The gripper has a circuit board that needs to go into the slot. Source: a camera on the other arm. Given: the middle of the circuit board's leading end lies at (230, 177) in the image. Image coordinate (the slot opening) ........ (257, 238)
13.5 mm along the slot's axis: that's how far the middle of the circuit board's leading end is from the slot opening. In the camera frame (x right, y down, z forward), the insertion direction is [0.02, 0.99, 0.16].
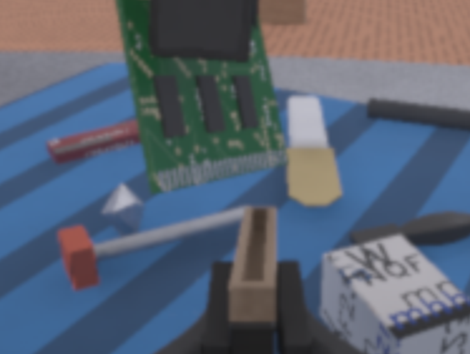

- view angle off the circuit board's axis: 89 degrees
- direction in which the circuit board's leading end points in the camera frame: [0.19, 0.98, -0.03]
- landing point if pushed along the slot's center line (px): (231, 237)
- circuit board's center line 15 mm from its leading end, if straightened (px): (228, 108)
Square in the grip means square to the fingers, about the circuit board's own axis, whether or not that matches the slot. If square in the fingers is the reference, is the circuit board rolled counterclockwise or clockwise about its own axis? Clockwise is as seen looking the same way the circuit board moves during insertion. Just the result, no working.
clockwise
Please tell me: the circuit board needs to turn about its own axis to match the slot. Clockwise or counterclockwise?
counterclockwise
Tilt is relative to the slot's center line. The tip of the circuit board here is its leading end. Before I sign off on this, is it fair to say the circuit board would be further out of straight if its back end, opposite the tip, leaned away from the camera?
Yes
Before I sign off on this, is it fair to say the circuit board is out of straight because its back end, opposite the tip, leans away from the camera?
Yes
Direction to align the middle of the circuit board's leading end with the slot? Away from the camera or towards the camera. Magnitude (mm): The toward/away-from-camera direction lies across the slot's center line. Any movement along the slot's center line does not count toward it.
1.1 mm towards
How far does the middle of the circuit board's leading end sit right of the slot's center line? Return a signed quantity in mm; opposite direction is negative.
-5.6
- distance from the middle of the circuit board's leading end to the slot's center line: 5.7 mm
